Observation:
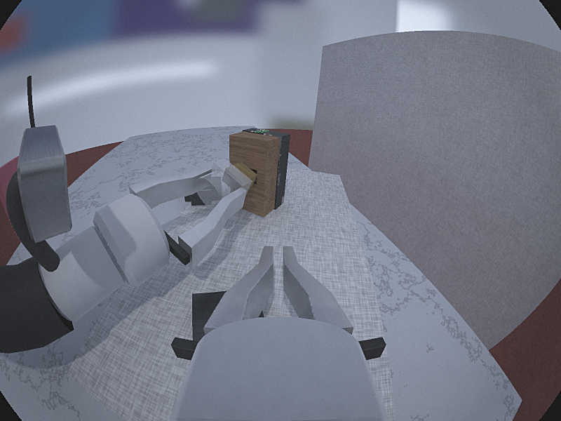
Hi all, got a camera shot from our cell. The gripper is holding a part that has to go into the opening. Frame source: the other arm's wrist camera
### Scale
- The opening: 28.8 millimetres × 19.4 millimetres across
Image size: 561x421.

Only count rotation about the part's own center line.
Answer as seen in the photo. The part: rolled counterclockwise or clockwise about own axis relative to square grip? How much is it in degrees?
10° clockwise
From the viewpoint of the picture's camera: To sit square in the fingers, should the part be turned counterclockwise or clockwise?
Counterclockwise
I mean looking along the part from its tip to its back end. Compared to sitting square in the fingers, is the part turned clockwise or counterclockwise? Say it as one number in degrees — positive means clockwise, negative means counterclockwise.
-10
